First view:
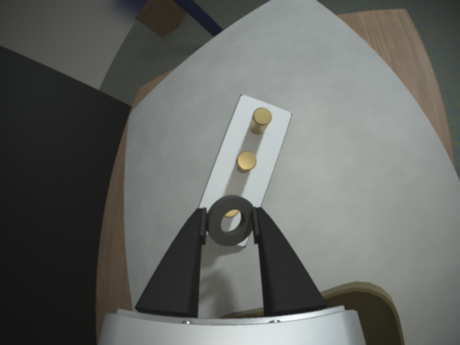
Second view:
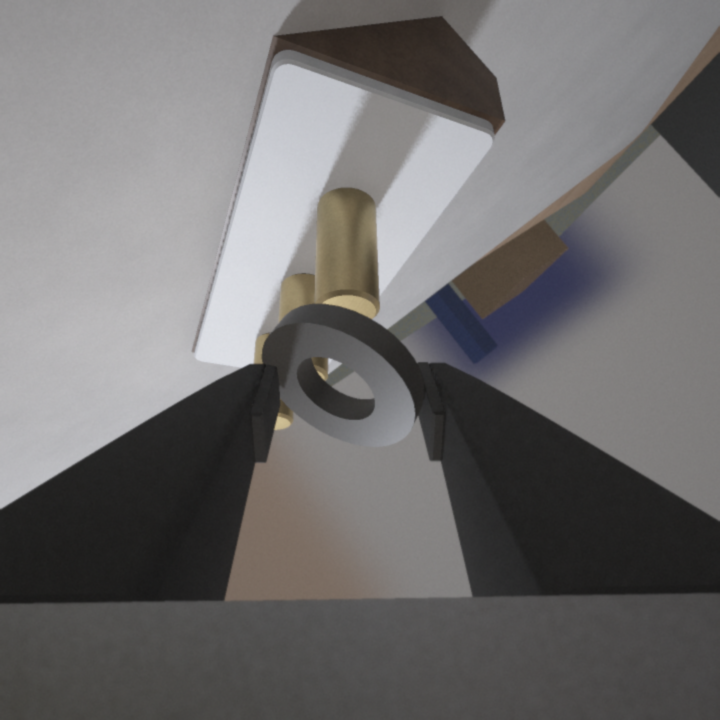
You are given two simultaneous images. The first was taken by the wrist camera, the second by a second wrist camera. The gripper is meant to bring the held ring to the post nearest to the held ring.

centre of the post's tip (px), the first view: (229, 207)
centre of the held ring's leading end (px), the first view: (229, 219)
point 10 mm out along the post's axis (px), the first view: (229, 209)
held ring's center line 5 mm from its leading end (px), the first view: (232, 222)
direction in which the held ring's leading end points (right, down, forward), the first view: [-0.45, -0.21, 0.87]
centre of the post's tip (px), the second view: (347, 311)
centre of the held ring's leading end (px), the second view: (348, 369)
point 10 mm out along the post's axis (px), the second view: (347, 349)
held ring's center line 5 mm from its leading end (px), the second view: (337, 385)
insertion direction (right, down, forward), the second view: [-0.02, -0.88, 0.47]
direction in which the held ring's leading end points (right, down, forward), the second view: [0.42, -0.66, 0.62]
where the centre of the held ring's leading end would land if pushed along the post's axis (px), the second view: (348, 297)
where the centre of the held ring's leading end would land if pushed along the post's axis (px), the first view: (229, 215)
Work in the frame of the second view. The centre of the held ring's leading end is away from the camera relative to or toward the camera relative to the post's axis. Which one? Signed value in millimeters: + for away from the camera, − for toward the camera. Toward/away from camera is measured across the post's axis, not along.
-5.8
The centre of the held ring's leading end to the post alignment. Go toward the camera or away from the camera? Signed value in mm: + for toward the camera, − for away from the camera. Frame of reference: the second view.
-5.8
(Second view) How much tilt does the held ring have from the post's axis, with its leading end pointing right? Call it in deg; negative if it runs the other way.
26
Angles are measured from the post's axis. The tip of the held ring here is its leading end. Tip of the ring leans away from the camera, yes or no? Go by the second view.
Yes
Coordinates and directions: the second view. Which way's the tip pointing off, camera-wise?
Away from the camera.
